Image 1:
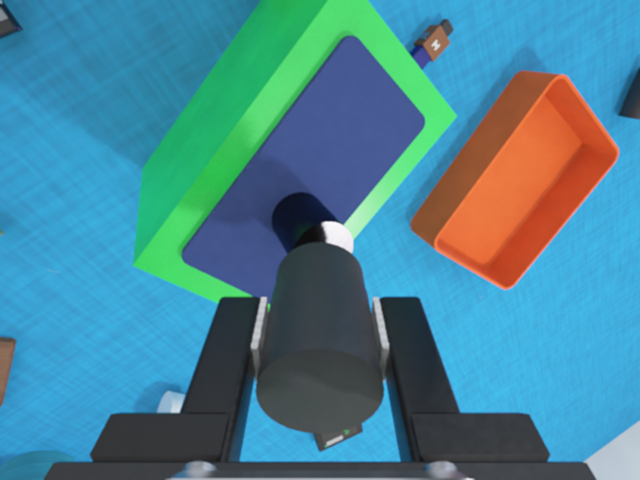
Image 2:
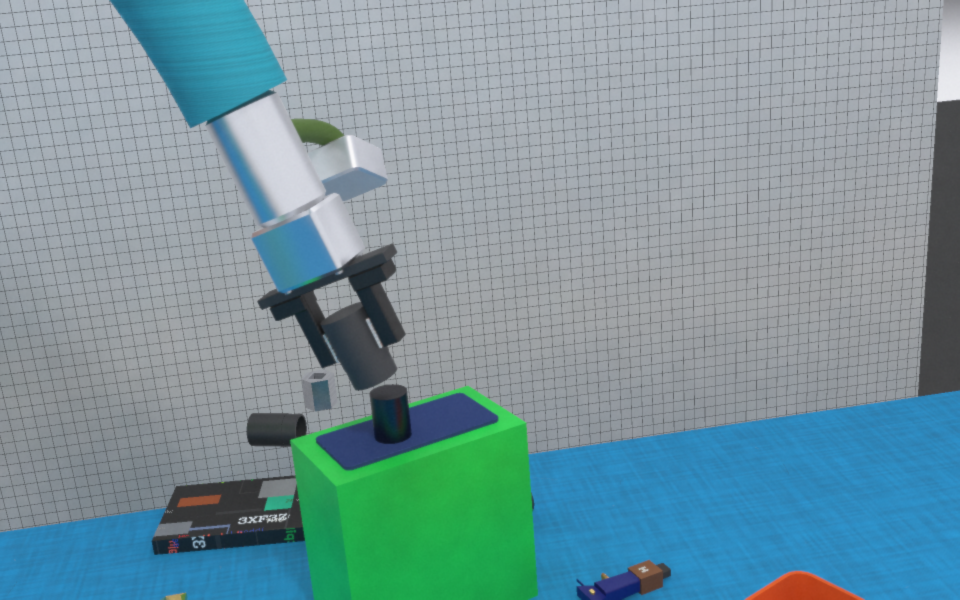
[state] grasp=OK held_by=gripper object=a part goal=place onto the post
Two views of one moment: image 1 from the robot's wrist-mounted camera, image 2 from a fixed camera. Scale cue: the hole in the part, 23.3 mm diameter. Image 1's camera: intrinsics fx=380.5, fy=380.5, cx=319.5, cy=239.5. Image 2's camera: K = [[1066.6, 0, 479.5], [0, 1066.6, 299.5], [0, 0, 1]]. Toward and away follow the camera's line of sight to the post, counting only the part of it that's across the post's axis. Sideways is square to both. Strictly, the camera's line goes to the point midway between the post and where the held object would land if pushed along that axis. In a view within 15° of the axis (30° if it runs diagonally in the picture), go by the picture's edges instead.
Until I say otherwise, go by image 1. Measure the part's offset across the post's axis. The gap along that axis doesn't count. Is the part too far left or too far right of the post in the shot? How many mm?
Left, 6.0 mm
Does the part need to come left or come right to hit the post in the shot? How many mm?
Right, 6.0 mm
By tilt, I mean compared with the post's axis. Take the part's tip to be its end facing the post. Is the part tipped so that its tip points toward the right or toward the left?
Its tip points toward the right.
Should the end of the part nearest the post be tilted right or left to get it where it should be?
left
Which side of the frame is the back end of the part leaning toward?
Left
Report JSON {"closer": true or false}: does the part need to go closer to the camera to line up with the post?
{"closer": true}
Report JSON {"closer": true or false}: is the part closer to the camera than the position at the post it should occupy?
{"closer": false}
